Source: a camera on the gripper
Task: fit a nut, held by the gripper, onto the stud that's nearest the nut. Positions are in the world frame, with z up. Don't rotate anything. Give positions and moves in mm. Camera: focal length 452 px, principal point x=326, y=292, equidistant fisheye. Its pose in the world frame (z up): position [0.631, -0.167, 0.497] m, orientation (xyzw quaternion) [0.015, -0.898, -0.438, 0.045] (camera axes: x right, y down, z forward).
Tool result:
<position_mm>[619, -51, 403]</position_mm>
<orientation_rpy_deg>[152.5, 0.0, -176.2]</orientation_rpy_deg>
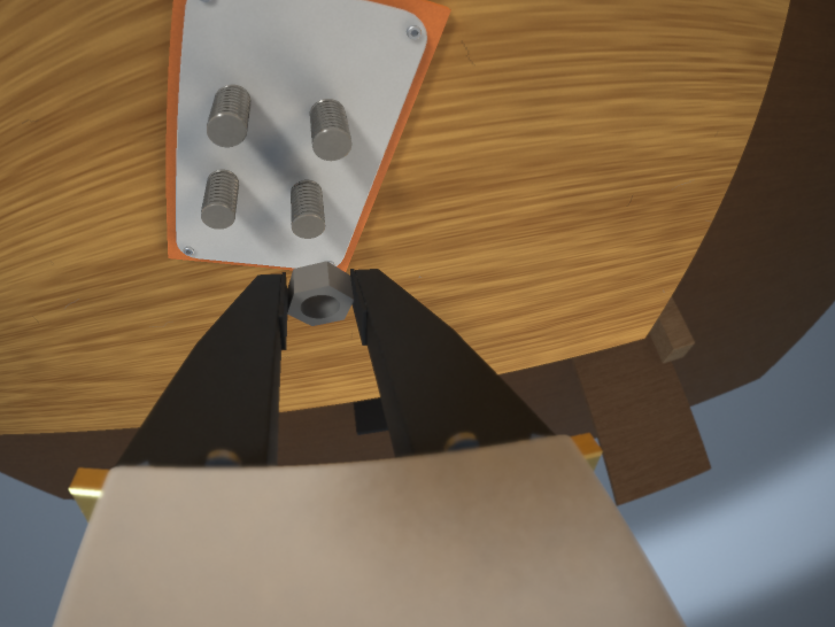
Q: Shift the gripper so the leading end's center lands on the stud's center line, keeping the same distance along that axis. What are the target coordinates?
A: [622, -60, 403]

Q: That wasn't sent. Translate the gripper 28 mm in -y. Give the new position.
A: [619, -79, 403]

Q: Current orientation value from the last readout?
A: [152.5, 0.0, -176.2]
